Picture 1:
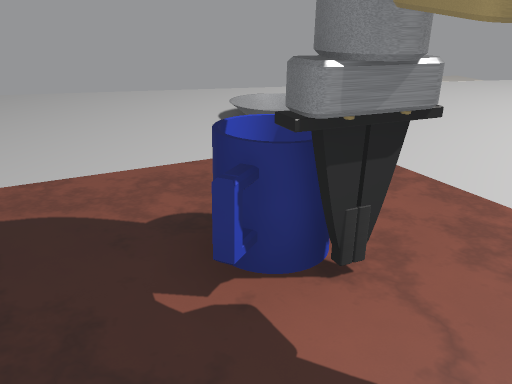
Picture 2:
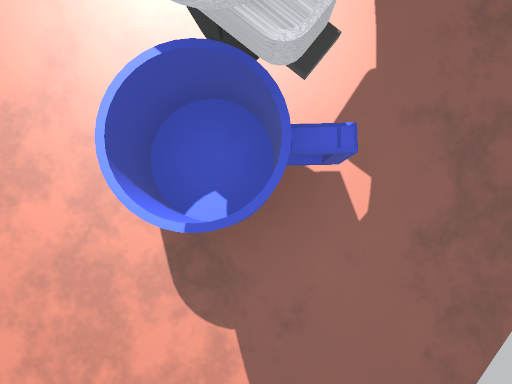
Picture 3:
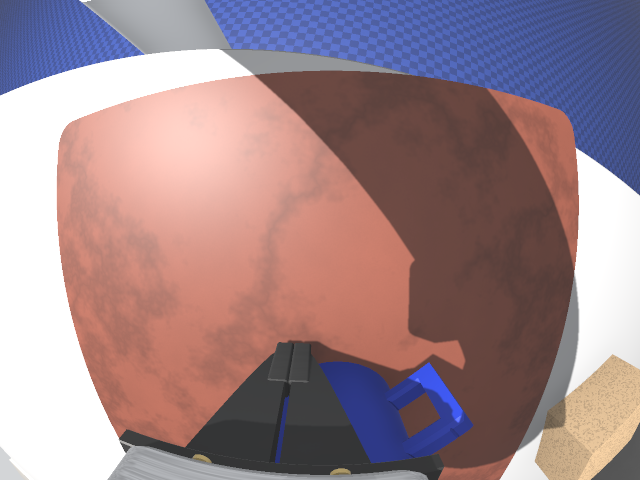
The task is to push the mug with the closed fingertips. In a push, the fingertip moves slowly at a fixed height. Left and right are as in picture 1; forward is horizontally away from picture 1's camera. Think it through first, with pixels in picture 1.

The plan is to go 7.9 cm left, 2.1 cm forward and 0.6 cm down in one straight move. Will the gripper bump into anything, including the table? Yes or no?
Path of the gripper's tip: (347, 259) to (210, 249)
Height above the table: 0.8 cm to 0.2 cm
After 1.0 cm, a finger hits the mug at (318, 140).
Answer: Yes
